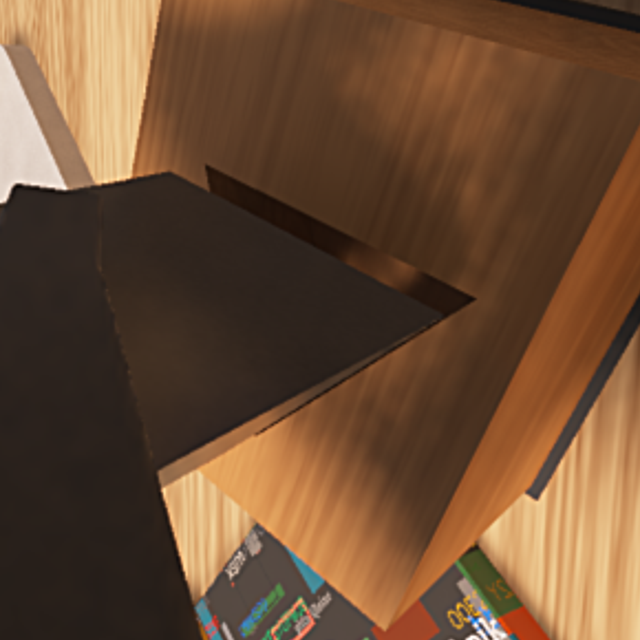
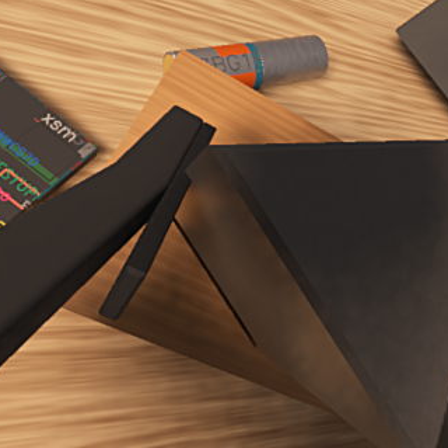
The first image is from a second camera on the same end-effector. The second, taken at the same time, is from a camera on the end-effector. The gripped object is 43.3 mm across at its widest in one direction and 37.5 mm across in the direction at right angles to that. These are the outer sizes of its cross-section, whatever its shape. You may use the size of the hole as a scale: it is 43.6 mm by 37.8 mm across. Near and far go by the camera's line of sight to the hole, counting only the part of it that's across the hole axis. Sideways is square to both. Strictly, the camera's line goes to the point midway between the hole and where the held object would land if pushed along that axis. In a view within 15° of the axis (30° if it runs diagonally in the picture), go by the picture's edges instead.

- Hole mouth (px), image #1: [297, 301]
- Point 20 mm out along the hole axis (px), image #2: [271, 242]
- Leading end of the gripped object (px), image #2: [256, 242]
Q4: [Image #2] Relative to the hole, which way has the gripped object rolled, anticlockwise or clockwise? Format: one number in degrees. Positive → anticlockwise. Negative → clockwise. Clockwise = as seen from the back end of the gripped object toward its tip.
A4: 0
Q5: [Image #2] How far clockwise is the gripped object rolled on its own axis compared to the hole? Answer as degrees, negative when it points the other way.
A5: 0
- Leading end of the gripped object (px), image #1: [268, 313]
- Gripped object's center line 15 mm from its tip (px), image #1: [193, 343]
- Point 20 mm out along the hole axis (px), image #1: [202, 340]
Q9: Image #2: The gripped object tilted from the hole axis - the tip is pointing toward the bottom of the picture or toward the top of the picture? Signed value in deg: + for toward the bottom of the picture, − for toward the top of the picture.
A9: 0
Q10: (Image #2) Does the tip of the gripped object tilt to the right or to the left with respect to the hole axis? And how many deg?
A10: 0°
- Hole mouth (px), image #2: [249, 242]
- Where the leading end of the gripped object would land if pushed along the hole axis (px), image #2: [249, 242]
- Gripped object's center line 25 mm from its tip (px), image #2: [288, 242]
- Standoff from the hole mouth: 6.6 mm
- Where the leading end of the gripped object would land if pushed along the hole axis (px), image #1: [297, 301]
